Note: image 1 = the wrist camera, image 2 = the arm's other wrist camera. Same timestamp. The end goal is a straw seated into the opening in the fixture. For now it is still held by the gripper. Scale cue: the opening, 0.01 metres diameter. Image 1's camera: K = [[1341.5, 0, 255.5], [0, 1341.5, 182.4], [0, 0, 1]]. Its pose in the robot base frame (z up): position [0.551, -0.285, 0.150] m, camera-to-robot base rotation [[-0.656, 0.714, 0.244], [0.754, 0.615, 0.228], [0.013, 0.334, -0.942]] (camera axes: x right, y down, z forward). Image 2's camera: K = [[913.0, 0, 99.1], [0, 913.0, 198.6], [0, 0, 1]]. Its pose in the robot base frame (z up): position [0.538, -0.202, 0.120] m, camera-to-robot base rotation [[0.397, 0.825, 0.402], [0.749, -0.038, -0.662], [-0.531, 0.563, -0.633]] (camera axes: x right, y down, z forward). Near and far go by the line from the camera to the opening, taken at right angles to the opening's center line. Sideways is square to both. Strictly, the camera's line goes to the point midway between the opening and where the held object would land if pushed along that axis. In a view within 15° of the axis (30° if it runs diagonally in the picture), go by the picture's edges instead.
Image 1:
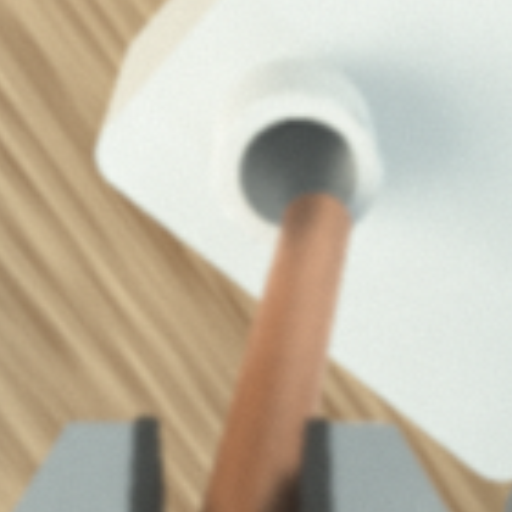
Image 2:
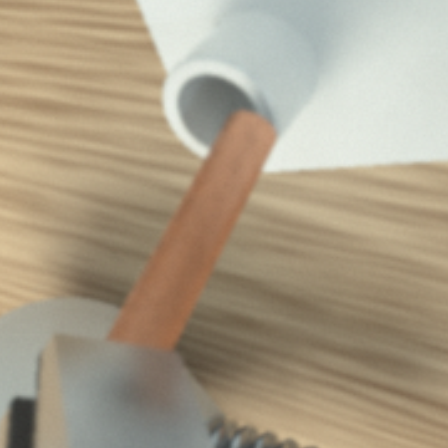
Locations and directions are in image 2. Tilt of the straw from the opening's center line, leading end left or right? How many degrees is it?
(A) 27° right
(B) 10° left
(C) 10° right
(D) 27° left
B
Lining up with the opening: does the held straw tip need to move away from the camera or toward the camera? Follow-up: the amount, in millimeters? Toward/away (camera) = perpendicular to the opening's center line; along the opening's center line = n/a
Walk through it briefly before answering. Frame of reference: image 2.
Image 2: leading end at (251, 131), opening at (217, 114)
Image 1: leading end at (317, 224), opening at (298, 174)
Let g be the gap along the axis, d the offset away from image 2's camera, and s the offset to the right in image 2
s ≈ 3.9 mm
In image 2 it looks -1.0 mm out along the axis: 0.67 g + 0.74 d - 0.02 s = -1.0
In image 1 it looks 1.1 mm across the axis (right is positive): -0.97 d - 0.23 s = 1.1
Solving: g = 0.9 mm, d = -2.1 mm
Answer: Away, 2.1 mm
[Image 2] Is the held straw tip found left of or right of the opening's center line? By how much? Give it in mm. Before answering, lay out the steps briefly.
Leading end at (251, 131), opening at (217, 114)
Gap along the axis ≈ 0.8 mm
Pushed straight in, it lands at (254, 127)
Its miss has a component of 36.4 px right
Scale that way ≈ 9.28 px/mm
Offset = 36.4 / 9.28 = 3.9 mm
Answer: Right, 3.9 mm
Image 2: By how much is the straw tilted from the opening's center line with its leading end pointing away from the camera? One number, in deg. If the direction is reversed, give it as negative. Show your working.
Leading end at (251, 131)
20 mm back along its center line: (174, 277)
If it were straight, that would be at (158, 243)
The difference has a component of 20.8 px away from the camera
At about 6.74 px/mm, that's 20.8 / 6.74 = 3.1 mm
Its rear end leans asin(3.1 / 20) = 9° that way, so its leading end points toward the camera
Answer: -9
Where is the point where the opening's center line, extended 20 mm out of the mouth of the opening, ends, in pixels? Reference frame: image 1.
(310, 270)
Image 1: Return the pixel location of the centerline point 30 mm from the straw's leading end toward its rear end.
(262, 457)
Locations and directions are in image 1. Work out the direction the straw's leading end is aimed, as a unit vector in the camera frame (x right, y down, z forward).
[0.16, -0.47, 0.87]
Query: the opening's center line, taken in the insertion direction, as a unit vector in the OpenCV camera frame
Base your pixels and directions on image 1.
[-0.01, -0.33, 0.94]
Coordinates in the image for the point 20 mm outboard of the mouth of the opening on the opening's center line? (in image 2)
(122, 220)
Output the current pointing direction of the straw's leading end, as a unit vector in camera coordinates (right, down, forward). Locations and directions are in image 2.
[0.45, -0.74, 0.51]
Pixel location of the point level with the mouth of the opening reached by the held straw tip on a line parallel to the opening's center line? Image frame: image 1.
(317, 220)
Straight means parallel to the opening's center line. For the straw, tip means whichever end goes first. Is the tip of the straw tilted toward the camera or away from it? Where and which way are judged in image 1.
toward
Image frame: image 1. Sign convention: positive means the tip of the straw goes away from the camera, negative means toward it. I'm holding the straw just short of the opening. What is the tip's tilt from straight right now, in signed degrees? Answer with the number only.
-7
